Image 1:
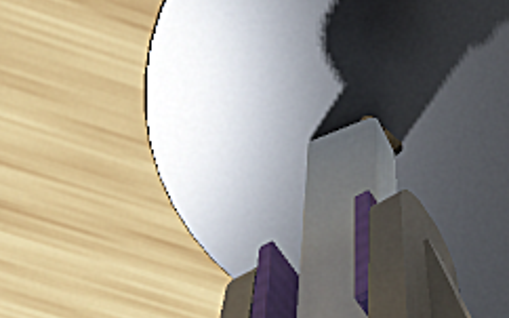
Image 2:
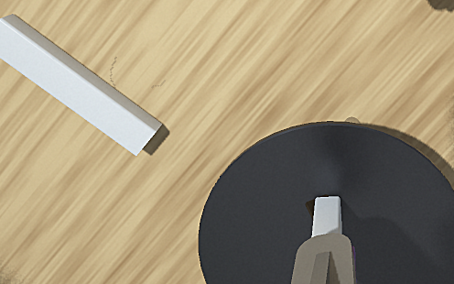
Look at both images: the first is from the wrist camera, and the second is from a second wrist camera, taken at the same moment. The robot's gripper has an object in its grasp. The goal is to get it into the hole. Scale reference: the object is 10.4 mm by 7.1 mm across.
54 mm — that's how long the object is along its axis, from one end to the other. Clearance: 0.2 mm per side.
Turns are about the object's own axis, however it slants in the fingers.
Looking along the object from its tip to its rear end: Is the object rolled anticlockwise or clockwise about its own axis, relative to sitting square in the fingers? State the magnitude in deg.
Anticlockwise, 8 degrees
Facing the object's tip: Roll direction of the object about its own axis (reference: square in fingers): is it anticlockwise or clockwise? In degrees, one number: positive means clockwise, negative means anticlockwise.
-8
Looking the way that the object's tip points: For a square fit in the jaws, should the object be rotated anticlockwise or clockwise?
Anticlockwise
